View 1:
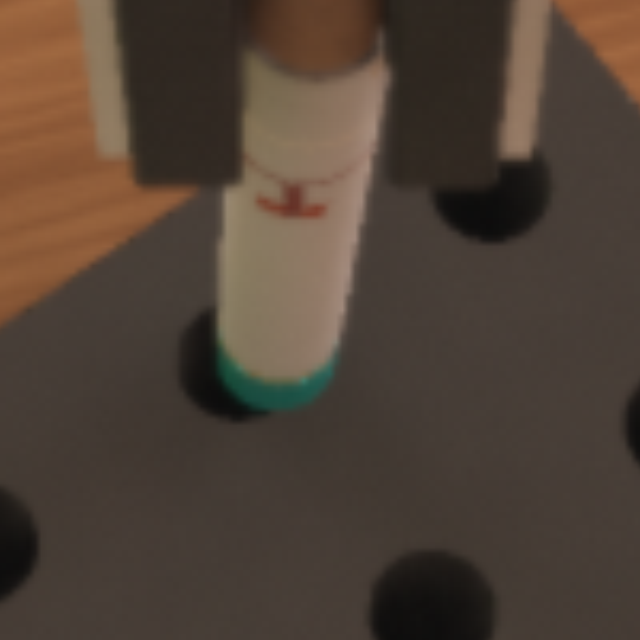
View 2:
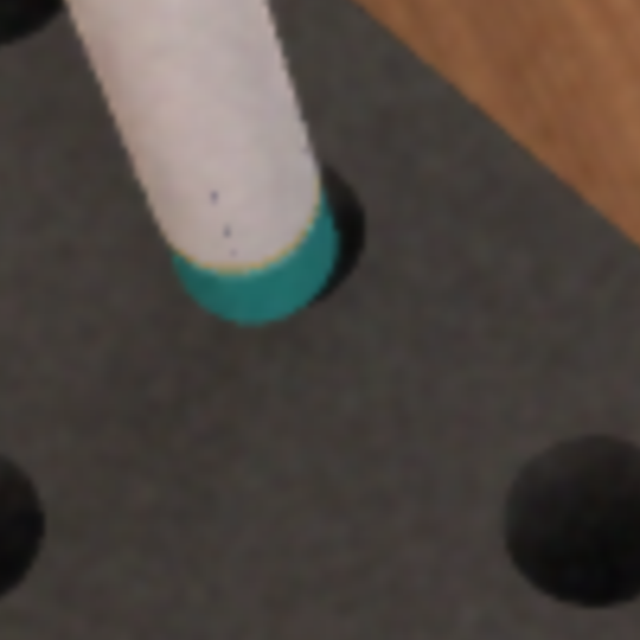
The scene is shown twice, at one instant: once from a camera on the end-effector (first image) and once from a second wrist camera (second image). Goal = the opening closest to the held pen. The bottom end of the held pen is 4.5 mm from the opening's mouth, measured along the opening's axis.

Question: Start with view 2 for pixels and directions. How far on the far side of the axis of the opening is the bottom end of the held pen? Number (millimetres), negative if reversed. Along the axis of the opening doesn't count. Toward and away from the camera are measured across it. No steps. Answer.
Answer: -3.1
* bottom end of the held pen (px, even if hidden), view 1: (276,358)
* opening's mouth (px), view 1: (238,360)
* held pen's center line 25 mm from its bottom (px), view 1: (287,260)
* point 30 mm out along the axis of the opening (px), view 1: (235,242)
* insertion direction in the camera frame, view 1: [-0.03, 0.29, 0.96]
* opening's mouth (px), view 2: (279,232)
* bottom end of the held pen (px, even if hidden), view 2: (257,253)
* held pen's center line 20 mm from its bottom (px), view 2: (210,122)
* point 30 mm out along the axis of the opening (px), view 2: (210,17)
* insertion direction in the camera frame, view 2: [0.19, 0.42, 0.89]
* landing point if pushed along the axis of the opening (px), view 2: (267,281)
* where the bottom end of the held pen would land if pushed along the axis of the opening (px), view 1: (275,373)
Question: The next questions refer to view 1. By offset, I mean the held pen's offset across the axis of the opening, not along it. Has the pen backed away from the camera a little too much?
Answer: No
